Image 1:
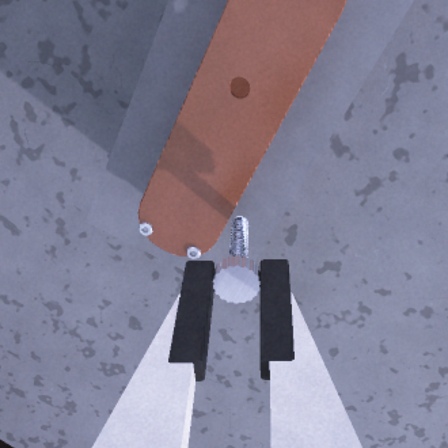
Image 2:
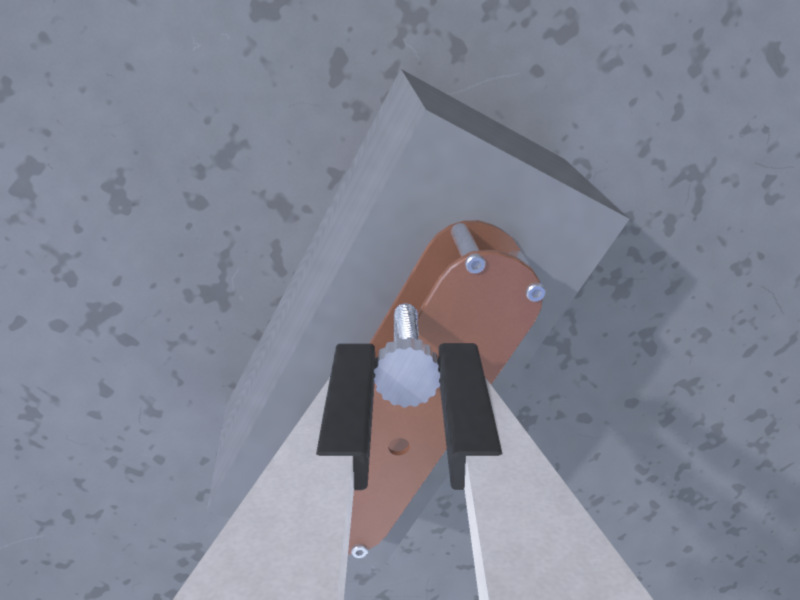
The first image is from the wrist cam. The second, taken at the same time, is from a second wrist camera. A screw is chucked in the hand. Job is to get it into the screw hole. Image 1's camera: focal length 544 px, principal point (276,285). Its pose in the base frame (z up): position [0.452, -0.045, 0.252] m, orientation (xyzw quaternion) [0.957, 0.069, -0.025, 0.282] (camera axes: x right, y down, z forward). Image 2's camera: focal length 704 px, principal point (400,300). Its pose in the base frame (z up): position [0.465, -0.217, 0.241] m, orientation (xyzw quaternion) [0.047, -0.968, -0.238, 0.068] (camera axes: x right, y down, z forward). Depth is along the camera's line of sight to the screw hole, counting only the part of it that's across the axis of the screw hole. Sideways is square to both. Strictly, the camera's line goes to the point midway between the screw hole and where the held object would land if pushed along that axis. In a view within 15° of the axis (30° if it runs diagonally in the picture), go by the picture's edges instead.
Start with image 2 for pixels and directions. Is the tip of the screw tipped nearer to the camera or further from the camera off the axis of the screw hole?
further

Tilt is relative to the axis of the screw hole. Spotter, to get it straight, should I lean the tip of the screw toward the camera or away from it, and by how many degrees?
Toward the camera, 7°

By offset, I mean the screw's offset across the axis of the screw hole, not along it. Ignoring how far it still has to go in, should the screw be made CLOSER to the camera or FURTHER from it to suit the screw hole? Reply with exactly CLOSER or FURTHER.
FURTHER

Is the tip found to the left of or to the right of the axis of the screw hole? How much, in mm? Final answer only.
right, 8.8 mm

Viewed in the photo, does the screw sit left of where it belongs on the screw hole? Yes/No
No

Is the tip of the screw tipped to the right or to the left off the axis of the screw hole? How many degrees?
right, 5 deg
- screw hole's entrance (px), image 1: (239,87)
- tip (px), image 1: (240,223)
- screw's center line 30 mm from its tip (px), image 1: (237,275)
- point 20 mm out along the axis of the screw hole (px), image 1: (229,104)
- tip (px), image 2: (405,313)
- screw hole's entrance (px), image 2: (399,446)
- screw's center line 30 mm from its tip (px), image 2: (406,367)
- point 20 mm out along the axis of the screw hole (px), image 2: (407,495)
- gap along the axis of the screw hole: 1.4 mm
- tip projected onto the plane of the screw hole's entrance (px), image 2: (405,310)
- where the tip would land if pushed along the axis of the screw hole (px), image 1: (240,221)
